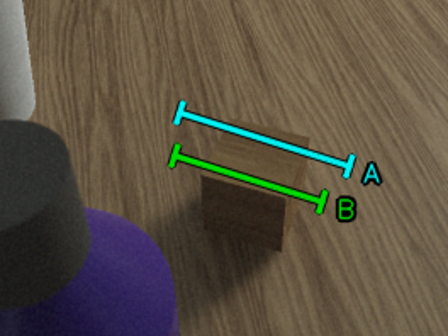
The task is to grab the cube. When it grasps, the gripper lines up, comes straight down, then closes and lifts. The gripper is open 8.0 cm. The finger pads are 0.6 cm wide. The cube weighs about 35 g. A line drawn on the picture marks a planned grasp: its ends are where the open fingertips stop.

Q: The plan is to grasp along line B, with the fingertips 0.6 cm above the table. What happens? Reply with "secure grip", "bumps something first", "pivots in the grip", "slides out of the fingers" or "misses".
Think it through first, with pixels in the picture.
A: Open fingertips: (174, 155) and (322, 201)
Way in: clear.
The fingers overlap it by 3.3 cm from their tips.
Width at the pads: 3.9 cm
Once gripped, the pads press on it head-on.
Weight: about 35 g
Center of mass: (255, 184), 1.3 cm horizontally from the middle of where it's gripped
The pads can hold that.
Answer: secure grip
